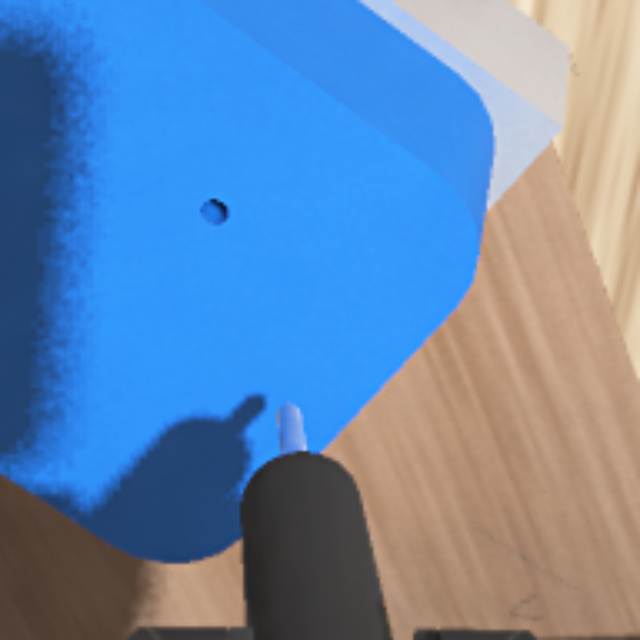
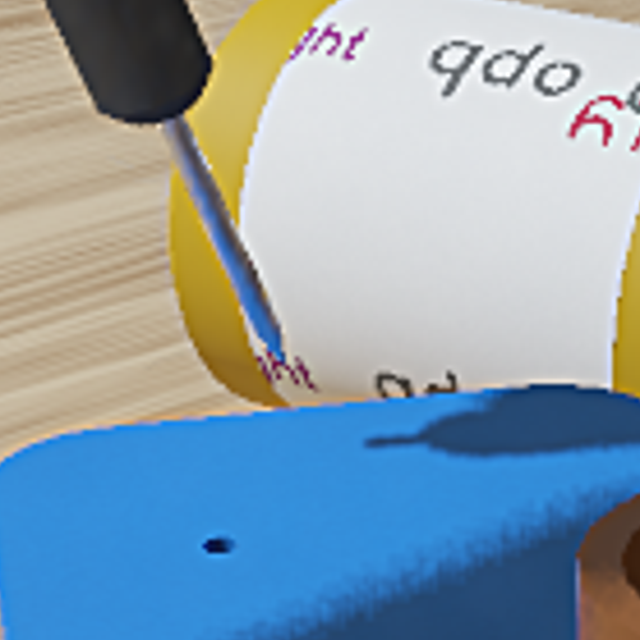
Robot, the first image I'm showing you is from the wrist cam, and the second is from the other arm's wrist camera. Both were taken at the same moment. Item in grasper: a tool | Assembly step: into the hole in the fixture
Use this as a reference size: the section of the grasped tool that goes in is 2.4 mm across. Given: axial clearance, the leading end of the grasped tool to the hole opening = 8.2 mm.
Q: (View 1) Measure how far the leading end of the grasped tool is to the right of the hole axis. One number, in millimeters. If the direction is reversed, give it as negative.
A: +13.2
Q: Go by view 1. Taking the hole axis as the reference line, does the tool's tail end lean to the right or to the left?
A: Right
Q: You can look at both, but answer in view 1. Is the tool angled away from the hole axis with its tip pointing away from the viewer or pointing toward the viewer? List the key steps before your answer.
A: Tip at (287, 403)
30 mm back along its center line: (303, 526)
If it were straight, that would be at (224, 605)
The difference has a component of 88.5 px toward the viewer
At about 9.52 px/mm, that's 88.5 / 9.52 = 9.3 mm
Its tail end leans asin(9.3 / 30) = 18° that way, so its tip points away from the viewer
Answer: Away
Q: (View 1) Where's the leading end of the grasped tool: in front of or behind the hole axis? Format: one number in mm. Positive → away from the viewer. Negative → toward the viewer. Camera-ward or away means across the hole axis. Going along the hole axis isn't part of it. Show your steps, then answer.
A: View 1: tip at (287, 403), hole at (214, 212)
View 2: tip at (283, 363), hole at (220, 545)
Let g be the gap along the axis, d the offset away from view 1's camera, and s the offset to the right in view 1
s ≈ 13.2 mm
In view 1 it looks 14.1 mm out along the axis: 0.5 g + 0.86 d - 0.07 s = 14.1
In view 2 it looks 15.3 mm out along the axis: 0.88 g + 0.18 d + 0.43 s = 15.3
Solving: g = 8.4 mm, d = 12.6 mm
Answer: +12.6
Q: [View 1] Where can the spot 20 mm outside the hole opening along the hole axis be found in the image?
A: (167, 316)
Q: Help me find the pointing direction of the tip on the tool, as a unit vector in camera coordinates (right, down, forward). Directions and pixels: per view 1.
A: [-0.07, -0.21, 0.98]
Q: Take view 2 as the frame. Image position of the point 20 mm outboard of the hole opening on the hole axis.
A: (202, 318)
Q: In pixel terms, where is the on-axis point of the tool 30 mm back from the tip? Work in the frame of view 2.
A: (136, 44)
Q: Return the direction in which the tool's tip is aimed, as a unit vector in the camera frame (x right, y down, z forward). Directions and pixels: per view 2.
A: [0.28, 0.78, 0.56]
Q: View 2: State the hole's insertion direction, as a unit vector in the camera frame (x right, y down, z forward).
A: [-0.04, 0.86, 0.51]
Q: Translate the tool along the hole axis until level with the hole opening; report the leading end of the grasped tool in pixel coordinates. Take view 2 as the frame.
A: (289, 449)
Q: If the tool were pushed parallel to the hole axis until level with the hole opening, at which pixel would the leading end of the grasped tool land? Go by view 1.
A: (301, 358)
